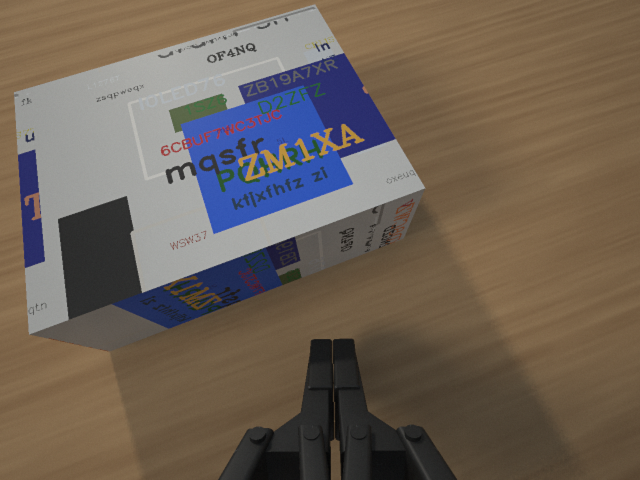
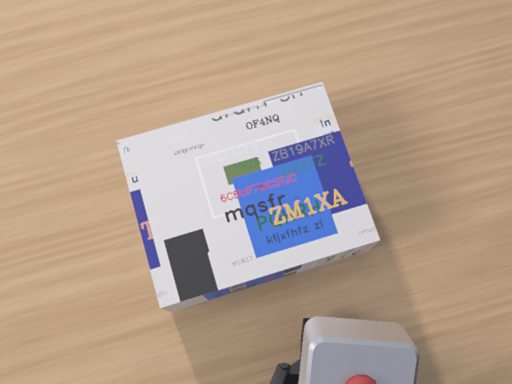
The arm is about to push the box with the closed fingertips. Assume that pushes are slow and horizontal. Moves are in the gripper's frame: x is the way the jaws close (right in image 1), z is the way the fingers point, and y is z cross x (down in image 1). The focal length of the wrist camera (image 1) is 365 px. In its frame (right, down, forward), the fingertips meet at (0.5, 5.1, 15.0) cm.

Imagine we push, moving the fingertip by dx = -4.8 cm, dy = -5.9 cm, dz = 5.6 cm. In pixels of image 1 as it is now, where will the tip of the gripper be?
(233, 195)

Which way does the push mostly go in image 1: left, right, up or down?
up

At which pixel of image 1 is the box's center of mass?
(217, 168)

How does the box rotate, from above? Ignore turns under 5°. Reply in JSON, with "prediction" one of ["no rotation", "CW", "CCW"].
{"prediction": "no rotation"}

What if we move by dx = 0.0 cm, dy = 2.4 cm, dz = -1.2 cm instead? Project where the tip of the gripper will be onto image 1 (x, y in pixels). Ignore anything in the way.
(334, 432)

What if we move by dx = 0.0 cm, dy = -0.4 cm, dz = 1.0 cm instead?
(332, 340)

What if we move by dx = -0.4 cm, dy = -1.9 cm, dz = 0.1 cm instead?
(322, 322)

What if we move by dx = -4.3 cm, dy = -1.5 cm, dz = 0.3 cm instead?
(226, 330)
